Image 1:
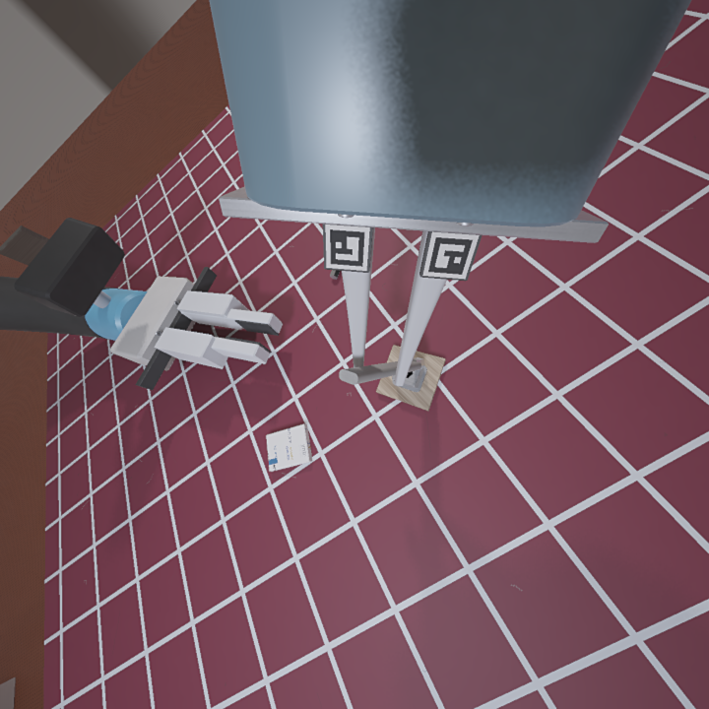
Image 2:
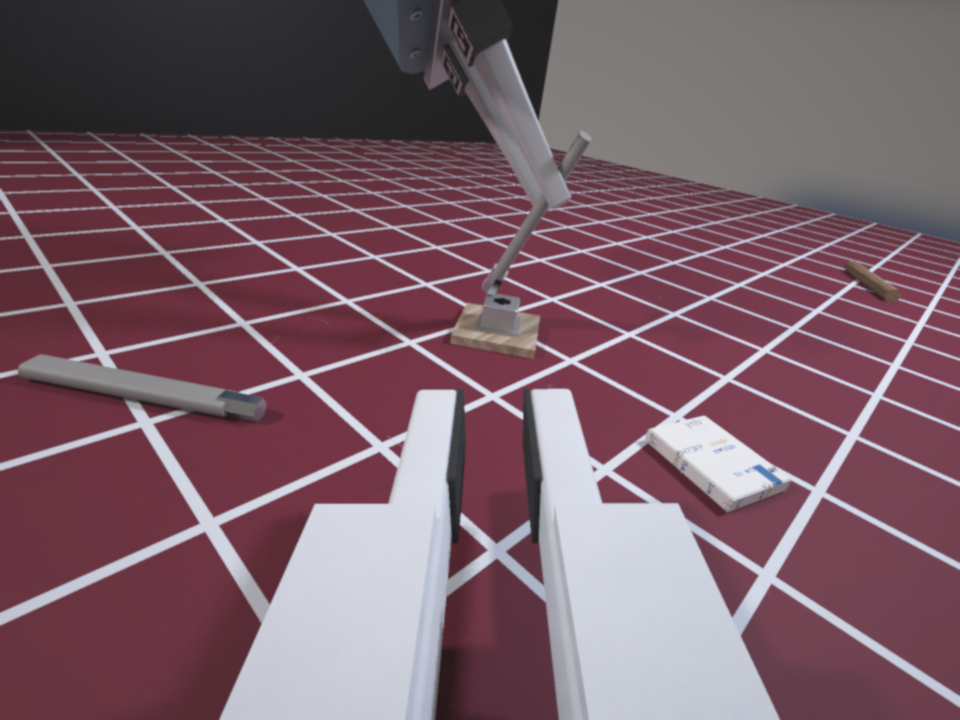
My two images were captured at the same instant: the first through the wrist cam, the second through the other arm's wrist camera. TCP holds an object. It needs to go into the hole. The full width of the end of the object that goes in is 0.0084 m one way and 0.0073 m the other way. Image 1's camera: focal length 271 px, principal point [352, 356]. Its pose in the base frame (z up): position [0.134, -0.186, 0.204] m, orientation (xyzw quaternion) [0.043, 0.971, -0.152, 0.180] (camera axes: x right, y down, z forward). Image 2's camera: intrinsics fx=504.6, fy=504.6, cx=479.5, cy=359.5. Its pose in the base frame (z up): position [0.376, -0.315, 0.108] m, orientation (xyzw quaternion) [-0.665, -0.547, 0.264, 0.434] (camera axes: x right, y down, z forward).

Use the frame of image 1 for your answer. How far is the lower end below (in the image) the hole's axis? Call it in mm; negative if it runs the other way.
-5
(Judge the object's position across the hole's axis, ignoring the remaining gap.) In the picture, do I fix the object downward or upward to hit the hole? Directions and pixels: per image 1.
Fix it downward in the picture.
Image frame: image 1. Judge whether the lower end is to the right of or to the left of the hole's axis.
Right
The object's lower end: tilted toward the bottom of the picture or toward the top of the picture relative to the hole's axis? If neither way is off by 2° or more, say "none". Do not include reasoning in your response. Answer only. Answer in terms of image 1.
Up
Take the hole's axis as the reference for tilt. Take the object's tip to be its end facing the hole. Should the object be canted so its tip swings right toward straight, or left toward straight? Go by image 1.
Left
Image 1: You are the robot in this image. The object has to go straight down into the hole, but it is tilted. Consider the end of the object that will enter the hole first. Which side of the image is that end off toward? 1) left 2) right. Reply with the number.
2
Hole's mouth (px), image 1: [406, 371]
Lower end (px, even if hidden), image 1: [419, 363]
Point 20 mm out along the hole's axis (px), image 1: [400, 364]
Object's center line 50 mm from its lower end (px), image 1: [384, 370]
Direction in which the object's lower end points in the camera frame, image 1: [0.59, -0.05, 0.81]
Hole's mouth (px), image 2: [502, 301]
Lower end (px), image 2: [488, 289]
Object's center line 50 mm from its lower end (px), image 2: [542, 204]
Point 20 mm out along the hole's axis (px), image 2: [508, 261]
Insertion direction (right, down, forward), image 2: [-0.12, 0.87, 0.48]
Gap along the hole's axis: 2 mm
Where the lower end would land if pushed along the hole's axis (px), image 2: [487, 292]
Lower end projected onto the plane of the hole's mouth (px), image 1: [420, 364]
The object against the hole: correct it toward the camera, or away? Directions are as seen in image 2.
toward the camera
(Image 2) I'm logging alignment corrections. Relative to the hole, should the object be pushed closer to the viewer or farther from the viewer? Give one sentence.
It should be pushed closer to the viewer.
